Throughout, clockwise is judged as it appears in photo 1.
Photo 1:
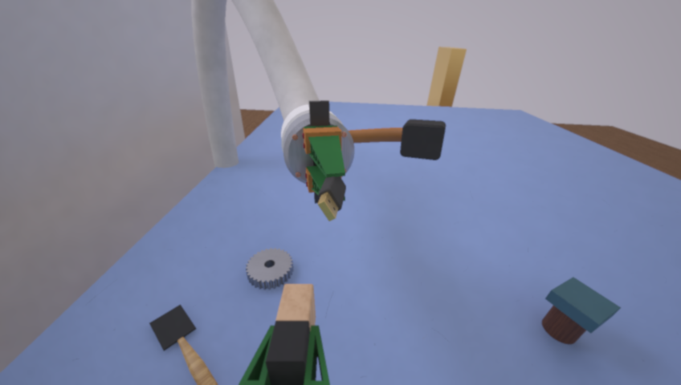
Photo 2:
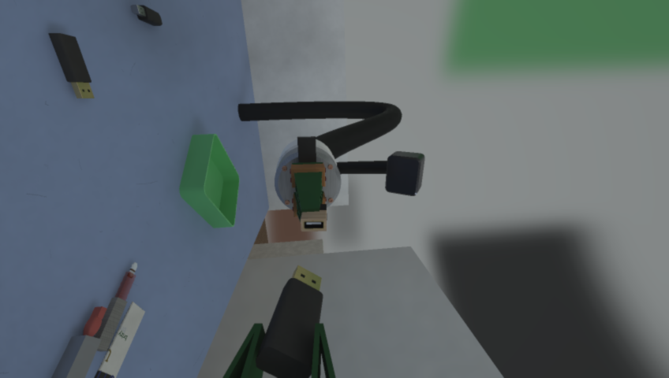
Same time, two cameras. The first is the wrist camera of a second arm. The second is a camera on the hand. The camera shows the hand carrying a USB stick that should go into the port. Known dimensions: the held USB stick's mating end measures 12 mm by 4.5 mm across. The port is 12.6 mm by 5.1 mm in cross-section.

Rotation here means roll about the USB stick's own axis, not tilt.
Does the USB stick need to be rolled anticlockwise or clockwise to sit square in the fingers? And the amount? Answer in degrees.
clockwise, 31 degrees
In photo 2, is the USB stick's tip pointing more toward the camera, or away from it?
away
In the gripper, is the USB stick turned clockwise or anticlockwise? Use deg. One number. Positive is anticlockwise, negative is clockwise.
+31
